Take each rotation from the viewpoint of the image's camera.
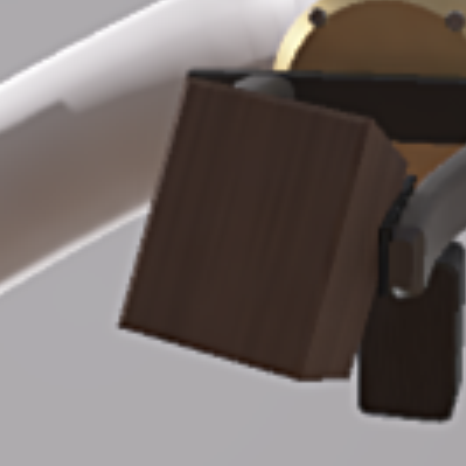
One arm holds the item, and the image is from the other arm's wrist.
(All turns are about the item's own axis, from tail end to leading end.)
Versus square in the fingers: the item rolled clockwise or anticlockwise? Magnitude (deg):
10.9° clockwise
